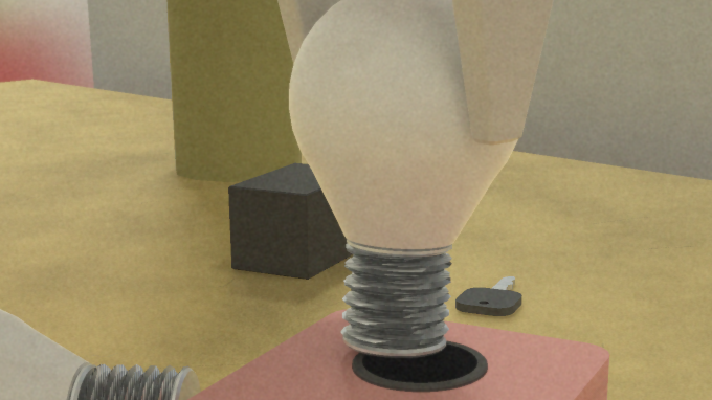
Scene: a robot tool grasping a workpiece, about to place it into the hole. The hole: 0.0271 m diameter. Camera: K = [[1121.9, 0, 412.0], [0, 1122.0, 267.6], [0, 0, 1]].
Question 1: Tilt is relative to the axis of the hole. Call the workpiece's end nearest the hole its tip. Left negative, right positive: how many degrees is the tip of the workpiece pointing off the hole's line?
-3°
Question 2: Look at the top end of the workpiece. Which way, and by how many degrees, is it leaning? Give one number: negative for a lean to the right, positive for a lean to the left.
-3°
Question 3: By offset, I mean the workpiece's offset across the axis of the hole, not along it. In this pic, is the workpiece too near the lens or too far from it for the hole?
Too far
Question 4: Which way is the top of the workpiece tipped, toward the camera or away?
away
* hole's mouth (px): [419, 361]
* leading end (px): [394, 343]
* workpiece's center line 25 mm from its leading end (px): [399, 241]
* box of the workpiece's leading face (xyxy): [345, 329, 443, 358]
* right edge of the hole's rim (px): [477, 361]
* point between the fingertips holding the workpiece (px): [403, 124]
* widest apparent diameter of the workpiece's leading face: 98 px
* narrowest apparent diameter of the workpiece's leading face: 28 px
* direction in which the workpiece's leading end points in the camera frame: [-0.05, 0.97, 0.22]
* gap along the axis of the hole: 1.5 mm
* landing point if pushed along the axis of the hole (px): [394, 349]
